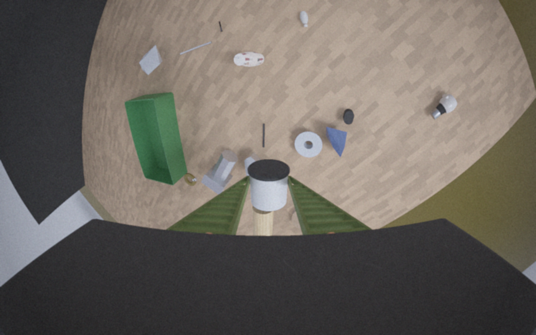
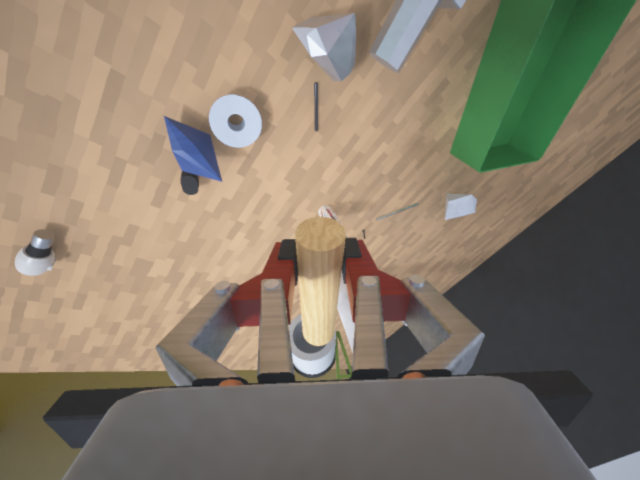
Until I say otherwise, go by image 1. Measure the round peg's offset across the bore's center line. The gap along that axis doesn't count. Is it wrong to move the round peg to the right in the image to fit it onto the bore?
No
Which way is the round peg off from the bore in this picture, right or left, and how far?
Left, 4.7 mm
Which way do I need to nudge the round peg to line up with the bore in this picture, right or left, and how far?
Right, 4.7 mm
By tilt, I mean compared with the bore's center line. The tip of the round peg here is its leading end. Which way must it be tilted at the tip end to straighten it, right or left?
left
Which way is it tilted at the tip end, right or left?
right
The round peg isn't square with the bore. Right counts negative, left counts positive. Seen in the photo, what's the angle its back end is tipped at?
2°
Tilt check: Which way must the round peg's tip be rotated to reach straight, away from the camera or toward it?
The tip must be rotated 3° away from the camera.
